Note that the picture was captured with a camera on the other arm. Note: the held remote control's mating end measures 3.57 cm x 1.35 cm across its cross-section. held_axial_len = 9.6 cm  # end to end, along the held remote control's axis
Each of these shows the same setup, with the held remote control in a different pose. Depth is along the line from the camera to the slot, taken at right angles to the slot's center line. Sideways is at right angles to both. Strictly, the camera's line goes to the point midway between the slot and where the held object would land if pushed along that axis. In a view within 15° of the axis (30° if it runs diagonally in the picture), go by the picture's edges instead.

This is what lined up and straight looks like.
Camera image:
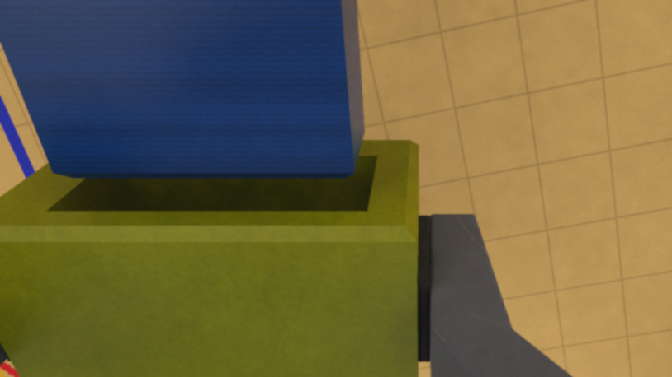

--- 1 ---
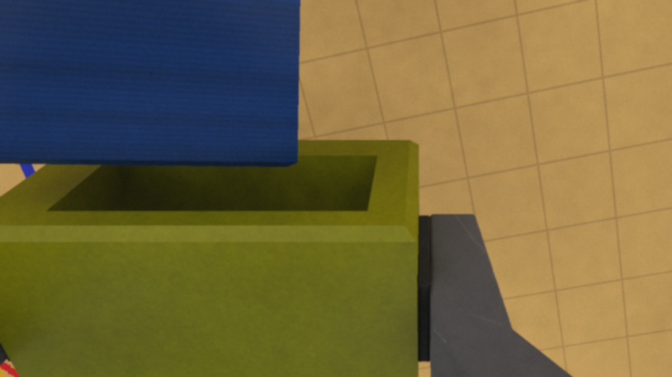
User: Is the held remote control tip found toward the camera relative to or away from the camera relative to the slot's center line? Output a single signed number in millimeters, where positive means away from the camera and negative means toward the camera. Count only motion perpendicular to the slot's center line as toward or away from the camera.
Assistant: 4.3

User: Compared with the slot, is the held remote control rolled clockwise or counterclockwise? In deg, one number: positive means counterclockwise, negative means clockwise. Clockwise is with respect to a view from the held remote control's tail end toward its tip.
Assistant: 15
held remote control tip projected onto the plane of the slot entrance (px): (161, 179)
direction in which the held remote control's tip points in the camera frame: [-0.14, 0.84, 0.52]
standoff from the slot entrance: 4.6 mm

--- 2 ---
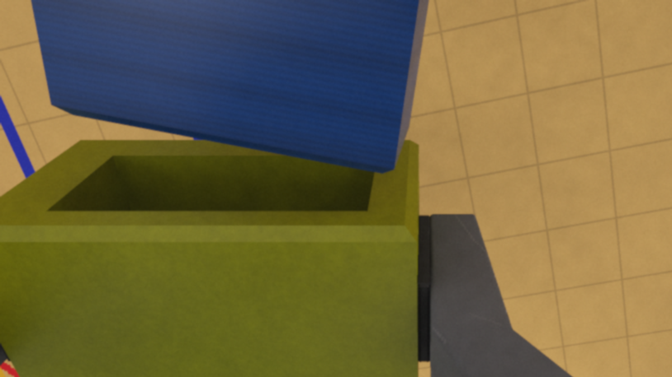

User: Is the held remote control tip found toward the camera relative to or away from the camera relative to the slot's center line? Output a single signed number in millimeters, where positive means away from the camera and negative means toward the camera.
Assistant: -7.7

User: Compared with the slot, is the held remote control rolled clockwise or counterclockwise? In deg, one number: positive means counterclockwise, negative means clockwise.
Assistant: -5
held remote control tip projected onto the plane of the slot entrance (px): (260, 202)
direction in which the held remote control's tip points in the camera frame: [-0.16, 0.85, 0.51]
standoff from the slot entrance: 9.7 mm

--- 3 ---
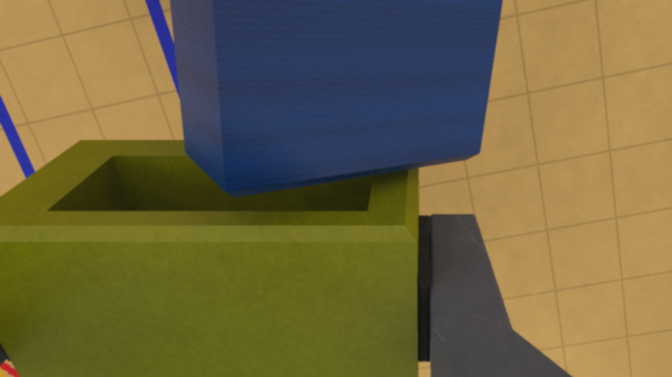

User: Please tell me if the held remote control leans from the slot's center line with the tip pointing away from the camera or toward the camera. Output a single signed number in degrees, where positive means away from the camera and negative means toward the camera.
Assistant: -4

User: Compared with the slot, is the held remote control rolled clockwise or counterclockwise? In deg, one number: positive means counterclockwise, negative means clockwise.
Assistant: 37
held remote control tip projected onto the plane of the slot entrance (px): (345, 179)
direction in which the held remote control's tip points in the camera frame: [-0.10, 0.89, 0.44]
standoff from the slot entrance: 2.5 mm

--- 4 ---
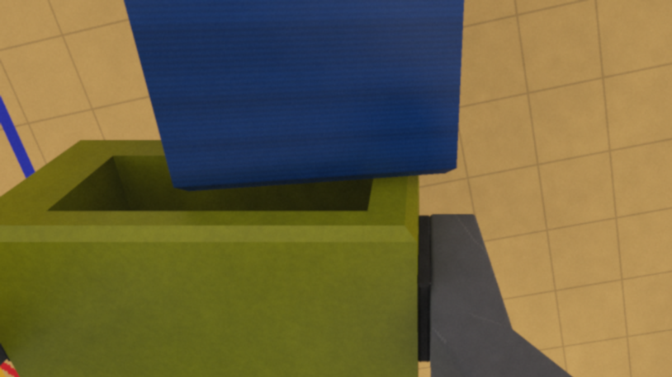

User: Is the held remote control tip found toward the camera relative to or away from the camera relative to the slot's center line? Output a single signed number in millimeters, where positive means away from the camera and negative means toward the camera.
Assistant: 0.9

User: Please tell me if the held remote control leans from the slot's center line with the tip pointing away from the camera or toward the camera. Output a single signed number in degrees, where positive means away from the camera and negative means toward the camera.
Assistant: 0

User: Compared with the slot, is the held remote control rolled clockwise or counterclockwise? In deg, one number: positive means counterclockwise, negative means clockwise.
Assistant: 10
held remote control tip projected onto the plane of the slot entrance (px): (320, 166)
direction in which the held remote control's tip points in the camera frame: [-0.01, 0.84, 0.54]
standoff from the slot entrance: 0.3 mm

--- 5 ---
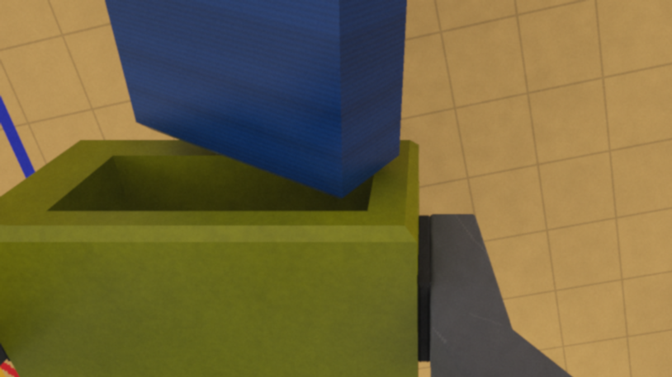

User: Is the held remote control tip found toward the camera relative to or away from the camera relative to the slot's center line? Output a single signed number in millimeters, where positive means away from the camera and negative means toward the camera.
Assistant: 5.5

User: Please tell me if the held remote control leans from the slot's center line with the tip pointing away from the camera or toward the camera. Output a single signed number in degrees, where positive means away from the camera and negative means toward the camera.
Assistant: 5

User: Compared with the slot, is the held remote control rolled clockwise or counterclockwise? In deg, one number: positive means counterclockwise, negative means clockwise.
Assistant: -28
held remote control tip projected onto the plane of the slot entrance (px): (268, 158)
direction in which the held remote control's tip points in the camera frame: [-0.07, 0.81, 0.59]
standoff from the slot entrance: 1.9 mm

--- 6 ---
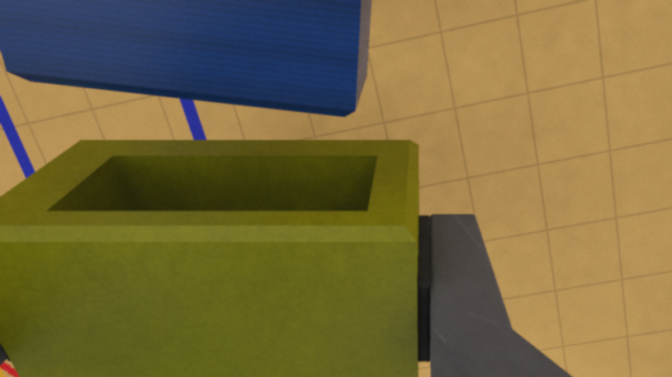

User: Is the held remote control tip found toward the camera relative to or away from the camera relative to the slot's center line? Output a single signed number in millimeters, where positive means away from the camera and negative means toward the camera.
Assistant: -2.6

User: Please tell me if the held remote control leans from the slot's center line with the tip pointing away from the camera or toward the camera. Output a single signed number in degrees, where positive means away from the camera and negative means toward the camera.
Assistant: 3

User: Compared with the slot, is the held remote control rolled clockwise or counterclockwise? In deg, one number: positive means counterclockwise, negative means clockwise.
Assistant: 0
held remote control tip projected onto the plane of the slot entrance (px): (229, 188)
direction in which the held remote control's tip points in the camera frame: [-0.12, 0.84, 0.53]
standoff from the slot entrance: 13.6 mm

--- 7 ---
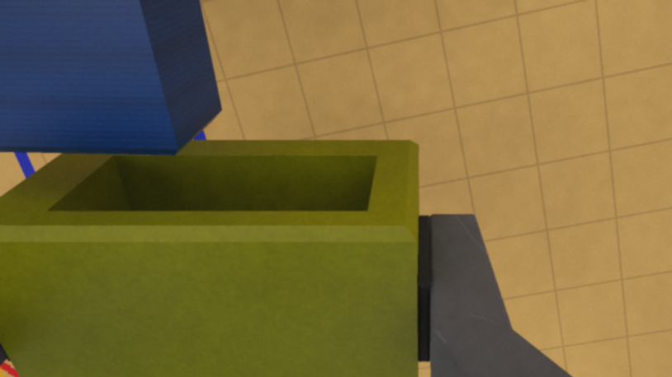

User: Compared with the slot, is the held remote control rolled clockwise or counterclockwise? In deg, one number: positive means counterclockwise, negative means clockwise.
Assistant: -3
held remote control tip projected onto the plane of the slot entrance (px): (83, 181)
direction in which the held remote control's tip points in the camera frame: [0.00, 0.85, 0.53]
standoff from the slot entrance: 6.5 mm
